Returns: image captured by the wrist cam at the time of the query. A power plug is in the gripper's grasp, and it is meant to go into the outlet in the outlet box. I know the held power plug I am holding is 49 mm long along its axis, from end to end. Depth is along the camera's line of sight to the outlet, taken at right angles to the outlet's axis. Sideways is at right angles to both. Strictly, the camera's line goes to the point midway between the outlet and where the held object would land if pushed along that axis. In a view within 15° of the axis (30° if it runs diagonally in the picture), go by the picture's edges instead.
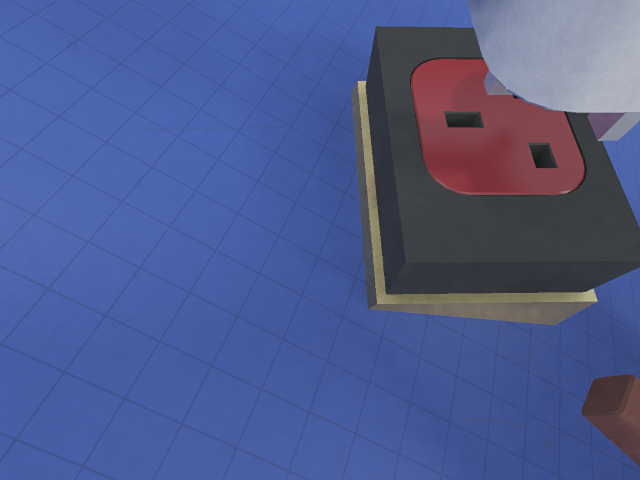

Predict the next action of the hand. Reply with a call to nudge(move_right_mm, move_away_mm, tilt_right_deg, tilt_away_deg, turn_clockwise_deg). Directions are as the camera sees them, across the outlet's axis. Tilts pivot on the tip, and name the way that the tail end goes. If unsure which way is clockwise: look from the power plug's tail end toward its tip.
nudge(-4.7, 2.6, 1, 1, 0)

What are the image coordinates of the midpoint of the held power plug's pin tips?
(538, 89)

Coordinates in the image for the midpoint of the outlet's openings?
(493, 119)

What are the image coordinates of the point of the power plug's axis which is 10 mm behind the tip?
(567, 47)

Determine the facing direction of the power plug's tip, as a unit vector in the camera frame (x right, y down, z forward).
[-0.01, 0.43, 0.90]

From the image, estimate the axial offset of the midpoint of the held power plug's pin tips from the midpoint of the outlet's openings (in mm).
14.1 mm

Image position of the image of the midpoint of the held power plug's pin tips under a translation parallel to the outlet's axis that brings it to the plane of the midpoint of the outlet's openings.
(506, 135)

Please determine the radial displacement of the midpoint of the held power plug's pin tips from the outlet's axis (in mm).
5.4 mm

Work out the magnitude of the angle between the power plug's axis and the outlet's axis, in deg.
1°
